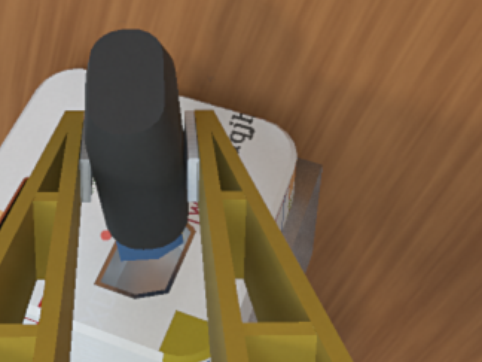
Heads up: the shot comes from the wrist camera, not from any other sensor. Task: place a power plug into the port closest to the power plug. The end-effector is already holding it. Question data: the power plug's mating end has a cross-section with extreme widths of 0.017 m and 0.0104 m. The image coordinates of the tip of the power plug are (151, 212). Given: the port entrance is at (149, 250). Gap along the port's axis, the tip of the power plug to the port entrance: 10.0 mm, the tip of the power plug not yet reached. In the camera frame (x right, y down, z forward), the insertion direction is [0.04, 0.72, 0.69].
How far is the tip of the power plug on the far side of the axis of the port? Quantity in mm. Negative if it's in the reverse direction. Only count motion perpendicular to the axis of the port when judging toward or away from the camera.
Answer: 1
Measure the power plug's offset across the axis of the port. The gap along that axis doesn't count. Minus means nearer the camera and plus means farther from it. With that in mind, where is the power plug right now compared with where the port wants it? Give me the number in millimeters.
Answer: +1 mm
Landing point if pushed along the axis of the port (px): (153, 246)
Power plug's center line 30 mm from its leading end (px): (133, 116)
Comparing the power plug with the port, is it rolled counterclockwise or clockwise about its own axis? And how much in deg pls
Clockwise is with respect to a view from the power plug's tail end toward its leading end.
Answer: Counterclockwise, 23 deg
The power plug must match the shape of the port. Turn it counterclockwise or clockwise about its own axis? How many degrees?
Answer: Clockwise, 23 deg
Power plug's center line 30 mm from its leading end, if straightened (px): (144, 96)
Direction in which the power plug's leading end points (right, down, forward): [0.10, 0.63, 0.77]
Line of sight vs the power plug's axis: 28 deg
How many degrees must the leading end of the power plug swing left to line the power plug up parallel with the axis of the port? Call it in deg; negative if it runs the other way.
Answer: 3
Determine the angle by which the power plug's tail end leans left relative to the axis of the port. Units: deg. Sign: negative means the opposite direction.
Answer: 3
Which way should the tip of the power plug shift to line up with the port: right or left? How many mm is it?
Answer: Left, 1 mm
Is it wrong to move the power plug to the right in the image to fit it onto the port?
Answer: Yes
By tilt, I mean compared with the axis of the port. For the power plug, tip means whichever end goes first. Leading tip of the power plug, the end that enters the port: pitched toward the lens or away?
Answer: Away
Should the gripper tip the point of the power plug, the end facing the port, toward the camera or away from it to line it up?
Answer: Toward the camera
